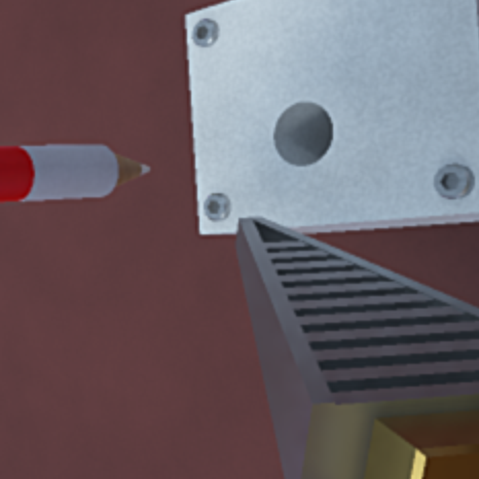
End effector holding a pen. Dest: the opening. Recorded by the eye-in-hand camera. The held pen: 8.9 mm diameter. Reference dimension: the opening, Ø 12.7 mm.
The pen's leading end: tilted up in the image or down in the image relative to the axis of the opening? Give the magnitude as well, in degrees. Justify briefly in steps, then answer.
Leading end at (147, 169)
30 mm back along its center line: (14, 173)
If it were straight, that would be at (13, 164)
The difference has a component of 9.2 px down in the image
At about 6.23 px/mm, that's 9.2 / 6.23 = 1.5 mm
Its tail end leans asin(1.5 / 30) = 3° that way, so its leading end points up in the image
So: 3° up
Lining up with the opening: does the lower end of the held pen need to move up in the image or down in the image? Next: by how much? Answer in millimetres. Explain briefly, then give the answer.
Leading end at (147, 169), opening at (302, 134)
Gap along the axis ≈ 41.4 mm
Pushed straight in, it lands at (299, 174)
Its miss has a component of 40.3 px down in the image
Scale that way ≈ 5.13 px/mm
Offset = 40.3 / 5.13 = 7.9 mm
So: 7.9 mm up
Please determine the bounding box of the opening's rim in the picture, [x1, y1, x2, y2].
[273, 101, 333, 166]
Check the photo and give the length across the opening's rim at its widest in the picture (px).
66
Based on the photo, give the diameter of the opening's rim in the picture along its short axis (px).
58
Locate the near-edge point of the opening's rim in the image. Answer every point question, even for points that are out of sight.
(333, 134)
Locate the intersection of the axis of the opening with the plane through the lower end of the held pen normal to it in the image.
(151, 124)
